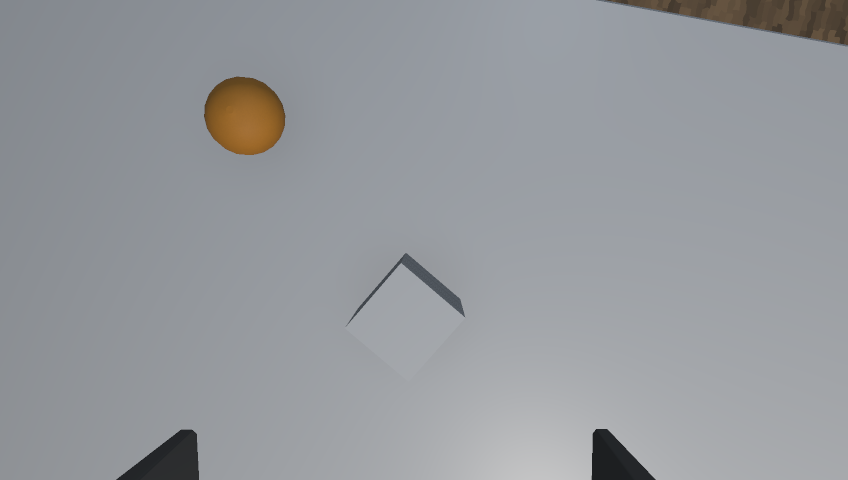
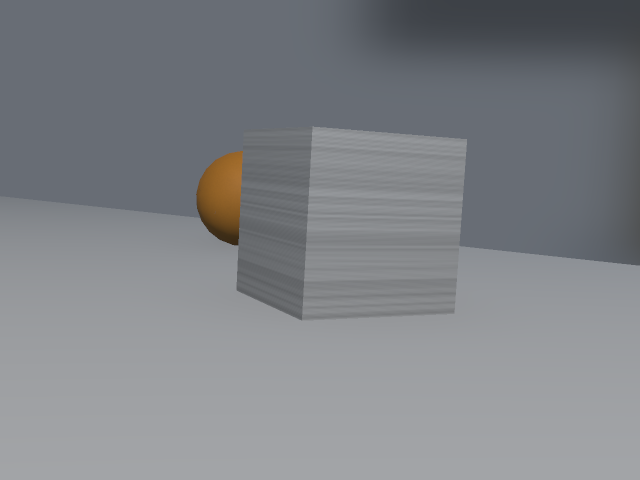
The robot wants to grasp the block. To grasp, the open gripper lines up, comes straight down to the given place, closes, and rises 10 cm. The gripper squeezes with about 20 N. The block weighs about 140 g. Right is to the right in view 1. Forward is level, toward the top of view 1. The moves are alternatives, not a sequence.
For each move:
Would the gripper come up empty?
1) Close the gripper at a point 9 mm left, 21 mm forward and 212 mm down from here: Yes.
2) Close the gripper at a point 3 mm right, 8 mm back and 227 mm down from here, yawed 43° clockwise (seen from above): No.
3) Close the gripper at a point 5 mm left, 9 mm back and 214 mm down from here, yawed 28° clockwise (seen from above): No.
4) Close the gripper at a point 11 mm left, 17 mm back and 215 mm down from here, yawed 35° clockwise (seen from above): No.
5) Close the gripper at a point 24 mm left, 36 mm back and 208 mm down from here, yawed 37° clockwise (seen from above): No.
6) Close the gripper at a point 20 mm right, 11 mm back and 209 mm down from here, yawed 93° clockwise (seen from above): Yes.
